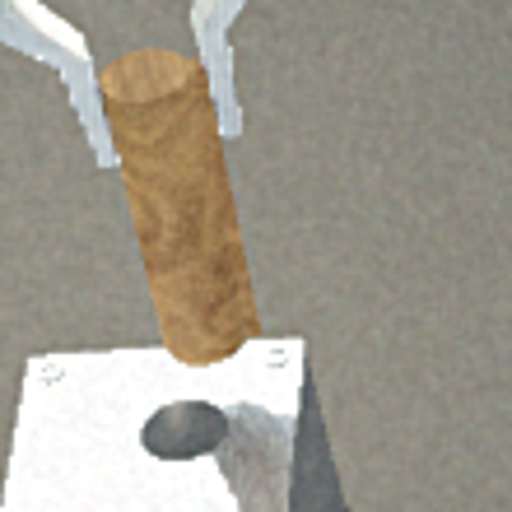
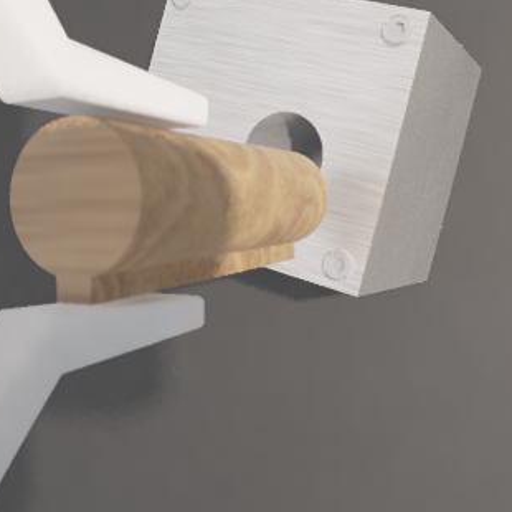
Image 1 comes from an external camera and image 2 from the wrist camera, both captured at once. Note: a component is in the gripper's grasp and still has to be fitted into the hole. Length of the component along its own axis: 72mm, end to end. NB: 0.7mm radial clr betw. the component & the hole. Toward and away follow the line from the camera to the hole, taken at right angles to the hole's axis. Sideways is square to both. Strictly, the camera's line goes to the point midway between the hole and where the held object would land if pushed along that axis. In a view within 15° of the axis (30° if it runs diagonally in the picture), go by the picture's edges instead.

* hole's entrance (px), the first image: (183, 430)
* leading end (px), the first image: (206, 340)
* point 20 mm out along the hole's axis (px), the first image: (163, 370)
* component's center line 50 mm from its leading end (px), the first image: (164, 160)
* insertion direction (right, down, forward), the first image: [0.05, 0.67, 0.74]
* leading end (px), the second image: (283, 197)
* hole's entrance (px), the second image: (282, 155)
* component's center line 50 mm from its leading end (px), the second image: (162, 197)
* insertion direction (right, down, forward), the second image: [0.36, -0.01, 0.93]
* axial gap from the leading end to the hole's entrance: 17 mm
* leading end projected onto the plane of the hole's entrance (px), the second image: (316, 200)
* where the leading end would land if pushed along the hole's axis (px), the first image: (221, 391)
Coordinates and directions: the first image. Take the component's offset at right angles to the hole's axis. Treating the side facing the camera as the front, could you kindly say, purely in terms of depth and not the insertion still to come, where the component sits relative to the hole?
Behind it
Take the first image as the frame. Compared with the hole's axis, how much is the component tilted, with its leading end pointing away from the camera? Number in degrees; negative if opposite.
-6
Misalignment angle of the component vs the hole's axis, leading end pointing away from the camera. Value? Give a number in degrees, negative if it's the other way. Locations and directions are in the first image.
-6
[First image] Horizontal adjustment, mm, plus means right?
-11 mm
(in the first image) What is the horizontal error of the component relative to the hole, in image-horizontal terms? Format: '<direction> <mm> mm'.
right 11 mm
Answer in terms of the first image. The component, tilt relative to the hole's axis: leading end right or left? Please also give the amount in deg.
left, 3°
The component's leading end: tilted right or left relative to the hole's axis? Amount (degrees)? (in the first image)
left, 3°
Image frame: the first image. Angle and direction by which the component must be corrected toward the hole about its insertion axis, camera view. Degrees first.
15° clockwise
